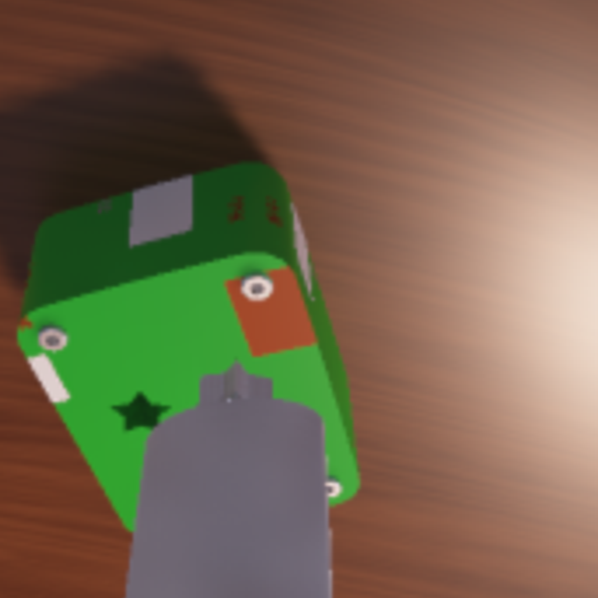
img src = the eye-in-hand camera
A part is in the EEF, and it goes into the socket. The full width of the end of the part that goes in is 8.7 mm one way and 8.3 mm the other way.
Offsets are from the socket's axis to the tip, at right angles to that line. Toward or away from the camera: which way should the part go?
Away from the camera
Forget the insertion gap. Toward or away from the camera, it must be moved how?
Away from the camera
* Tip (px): [236, 384]
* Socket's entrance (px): [141, 413]
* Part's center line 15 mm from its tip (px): [231, 477]
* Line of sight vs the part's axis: 45.3°
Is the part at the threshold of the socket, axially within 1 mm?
No
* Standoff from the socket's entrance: 25.8 mm
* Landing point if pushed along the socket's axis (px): [233, 261]
